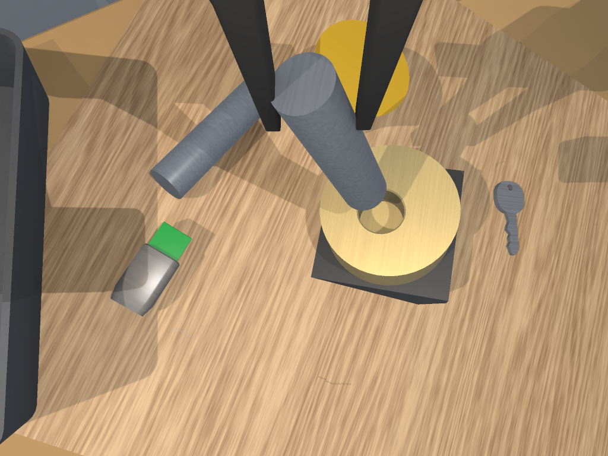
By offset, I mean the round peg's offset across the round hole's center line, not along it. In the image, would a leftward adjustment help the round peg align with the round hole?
No

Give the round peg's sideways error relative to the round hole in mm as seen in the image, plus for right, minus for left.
-7 mm

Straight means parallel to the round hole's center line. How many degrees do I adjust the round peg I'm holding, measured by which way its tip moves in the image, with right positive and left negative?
-9°

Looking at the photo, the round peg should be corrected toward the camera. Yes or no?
Yes

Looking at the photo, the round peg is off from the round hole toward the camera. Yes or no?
No
